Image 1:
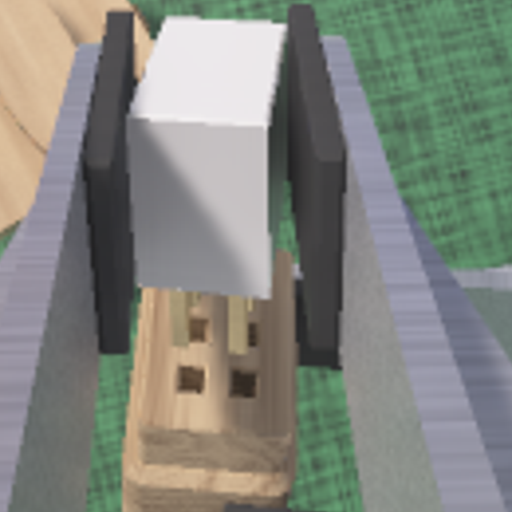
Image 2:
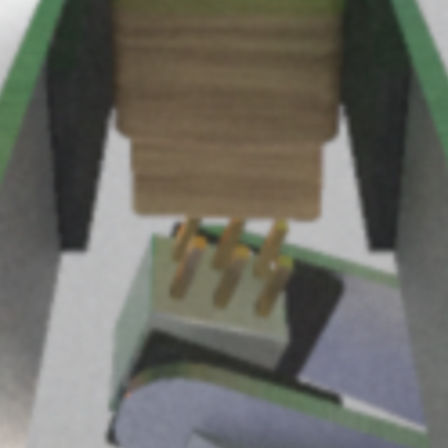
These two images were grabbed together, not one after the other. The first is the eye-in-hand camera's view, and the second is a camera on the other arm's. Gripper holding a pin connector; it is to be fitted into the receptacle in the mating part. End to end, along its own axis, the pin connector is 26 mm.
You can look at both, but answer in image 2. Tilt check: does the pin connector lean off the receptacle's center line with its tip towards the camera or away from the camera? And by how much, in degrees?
7 deg towards

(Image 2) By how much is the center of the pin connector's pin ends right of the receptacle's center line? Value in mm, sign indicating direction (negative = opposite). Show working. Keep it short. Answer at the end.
Tip at [241, 233], receptacle at [229, 176]
Gap along the axis ≈ 8.0 mm
Pushed straight in, it lands at [242, 172]
Its miss has a component of 13.5 px right
Scale that way ≈ 9.13 px/mm
Offset = 13.5 / 9.13 = 1.5 mm
Answer: 1.5

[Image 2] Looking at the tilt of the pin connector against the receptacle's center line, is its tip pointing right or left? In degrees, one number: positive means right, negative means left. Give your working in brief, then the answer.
Tip at [241, 233]
10 mm back along its center line: [214, 293]
If it were straight, that would be at [241, 305]
The difference has a component of 27.1 px left
At about 8.6 px/mm, that's 27.1 / 8.6 = 3.2 mm
Its tail end leans asin(3.2 / 10) = 19° that way, so its tip points right
Answer: 19

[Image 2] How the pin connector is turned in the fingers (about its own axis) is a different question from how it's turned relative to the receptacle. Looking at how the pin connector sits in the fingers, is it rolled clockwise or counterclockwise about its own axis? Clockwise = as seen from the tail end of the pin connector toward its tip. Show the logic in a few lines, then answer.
Across its tip, its midline runs from [192, 222] to [290, 243]
Square in the fingers, that would run from [193, 215] to [290, 250]
So it's rolled about 10° clockwise
Answer: clockwise

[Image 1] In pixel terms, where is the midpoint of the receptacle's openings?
[221, 329]

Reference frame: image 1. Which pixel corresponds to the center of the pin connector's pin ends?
[218, 302]

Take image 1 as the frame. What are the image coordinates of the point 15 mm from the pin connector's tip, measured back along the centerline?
[215, 169]

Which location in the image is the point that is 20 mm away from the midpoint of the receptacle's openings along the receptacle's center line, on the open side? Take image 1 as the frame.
[236, 218]

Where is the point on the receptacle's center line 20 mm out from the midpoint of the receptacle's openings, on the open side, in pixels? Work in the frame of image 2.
[228, 323]

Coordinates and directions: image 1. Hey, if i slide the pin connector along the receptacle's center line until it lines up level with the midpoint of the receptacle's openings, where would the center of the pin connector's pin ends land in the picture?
[213, 343]

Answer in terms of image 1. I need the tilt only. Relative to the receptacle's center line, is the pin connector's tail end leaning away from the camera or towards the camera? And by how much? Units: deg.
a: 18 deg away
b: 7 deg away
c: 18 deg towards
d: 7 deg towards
a

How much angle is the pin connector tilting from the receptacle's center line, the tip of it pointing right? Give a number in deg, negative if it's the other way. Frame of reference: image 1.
7
